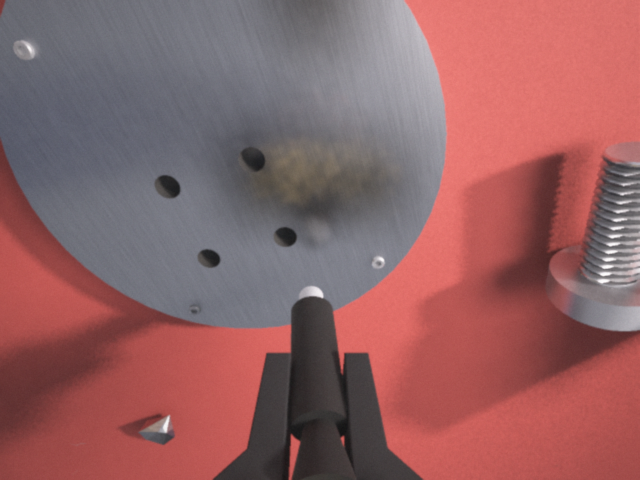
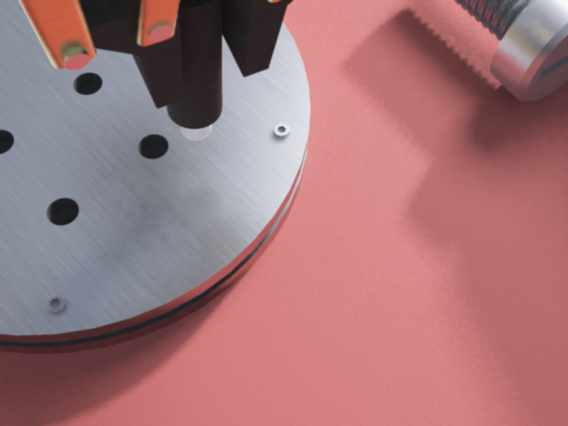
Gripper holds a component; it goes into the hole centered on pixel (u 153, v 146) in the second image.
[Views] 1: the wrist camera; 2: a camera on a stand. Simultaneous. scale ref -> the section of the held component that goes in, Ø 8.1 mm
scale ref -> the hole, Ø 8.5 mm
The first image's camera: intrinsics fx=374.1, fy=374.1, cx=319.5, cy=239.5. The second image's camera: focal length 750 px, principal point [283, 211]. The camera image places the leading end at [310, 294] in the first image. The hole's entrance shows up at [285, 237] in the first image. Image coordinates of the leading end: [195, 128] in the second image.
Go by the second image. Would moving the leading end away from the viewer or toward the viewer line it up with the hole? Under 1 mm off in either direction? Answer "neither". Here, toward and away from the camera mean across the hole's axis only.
away
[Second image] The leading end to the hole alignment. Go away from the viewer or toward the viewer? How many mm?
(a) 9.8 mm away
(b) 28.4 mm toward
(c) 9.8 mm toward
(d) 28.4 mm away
a
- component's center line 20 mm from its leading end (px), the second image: [193, 77]
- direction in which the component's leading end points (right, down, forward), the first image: [-0.06, -0.52, 0.85]
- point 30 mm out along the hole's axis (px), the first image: [277, 288]
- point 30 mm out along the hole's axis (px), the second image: [137, 78]
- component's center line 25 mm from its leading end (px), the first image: [314, 350]
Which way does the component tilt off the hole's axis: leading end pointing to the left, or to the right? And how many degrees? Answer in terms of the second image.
left, 3°
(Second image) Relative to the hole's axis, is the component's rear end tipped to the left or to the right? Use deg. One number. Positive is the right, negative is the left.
3
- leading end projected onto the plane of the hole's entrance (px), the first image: [311, 264]
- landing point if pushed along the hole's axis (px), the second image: [201, 167]
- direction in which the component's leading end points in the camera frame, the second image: [-0.07, 0.52, 0.85]
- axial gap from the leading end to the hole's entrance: 18.3 mm
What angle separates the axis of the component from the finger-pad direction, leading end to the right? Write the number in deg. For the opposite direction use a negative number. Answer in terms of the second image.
-3
